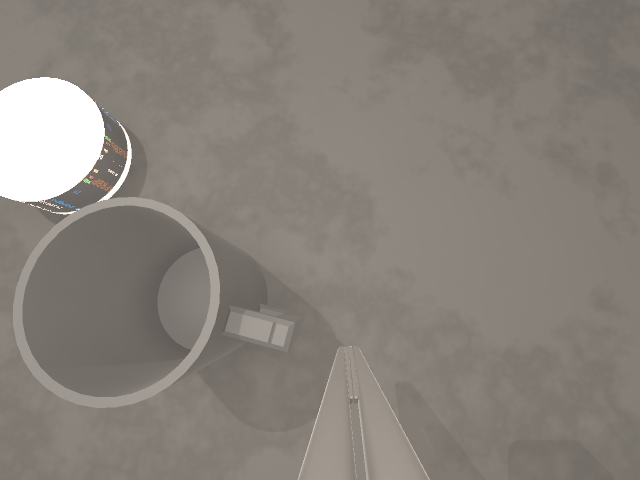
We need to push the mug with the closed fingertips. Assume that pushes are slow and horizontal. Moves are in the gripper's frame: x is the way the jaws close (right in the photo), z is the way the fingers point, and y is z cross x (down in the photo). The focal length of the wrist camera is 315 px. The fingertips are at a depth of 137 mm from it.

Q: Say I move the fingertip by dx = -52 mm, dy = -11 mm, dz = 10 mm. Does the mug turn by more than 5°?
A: No.
